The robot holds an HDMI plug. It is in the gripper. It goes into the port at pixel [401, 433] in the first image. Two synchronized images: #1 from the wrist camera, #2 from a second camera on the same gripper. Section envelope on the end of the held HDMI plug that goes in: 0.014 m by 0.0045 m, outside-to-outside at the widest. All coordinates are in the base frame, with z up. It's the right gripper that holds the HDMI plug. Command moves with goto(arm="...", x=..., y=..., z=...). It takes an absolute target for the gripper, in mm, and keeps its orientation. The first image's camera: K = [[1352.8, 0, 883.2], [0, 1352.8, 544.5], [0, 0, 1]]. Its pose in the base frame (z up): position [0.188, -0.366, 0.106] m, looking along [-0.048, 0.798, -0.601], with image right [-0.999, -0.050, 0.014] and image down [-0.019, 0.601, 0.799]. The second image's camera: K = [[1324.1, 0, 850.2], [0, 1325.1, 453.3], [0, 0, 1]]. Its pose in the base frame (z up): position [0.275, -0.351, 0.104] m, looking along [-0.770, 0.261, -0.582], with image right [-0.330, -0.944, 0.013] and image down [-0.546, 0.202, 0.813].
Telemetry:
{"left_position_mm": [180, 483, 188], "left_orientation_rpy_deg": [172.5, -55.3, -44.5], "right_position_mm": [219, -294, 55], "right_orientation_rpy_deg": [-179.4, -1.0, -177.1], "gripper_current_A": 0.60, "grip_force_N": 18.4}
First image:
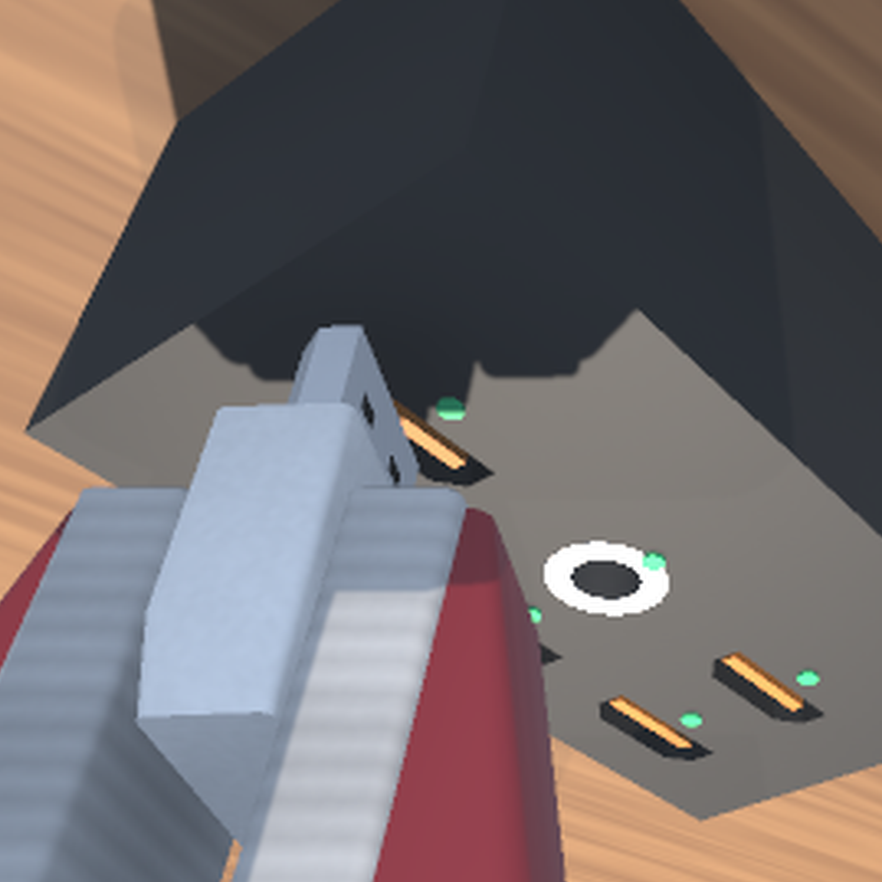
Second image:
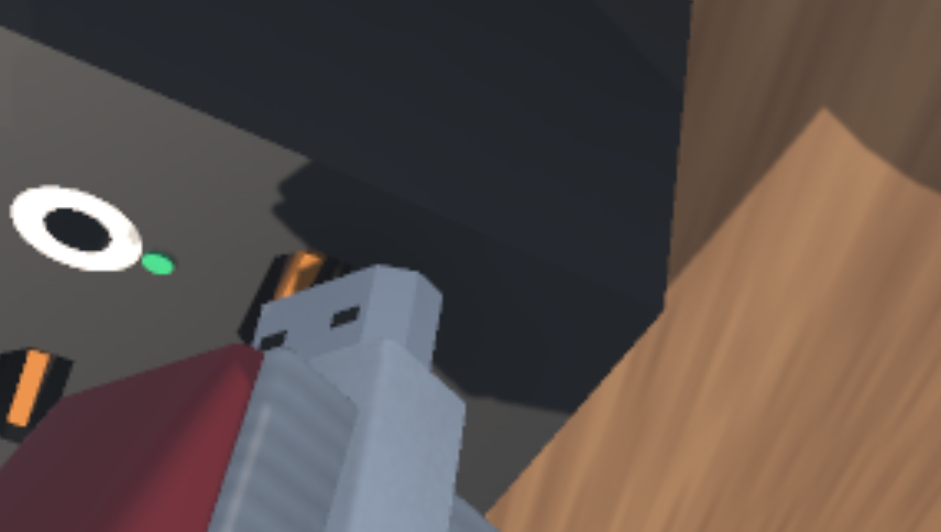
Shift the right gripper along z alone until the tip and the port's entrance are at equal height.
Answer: goto(arm="right", x=219, y=-294, z=53)
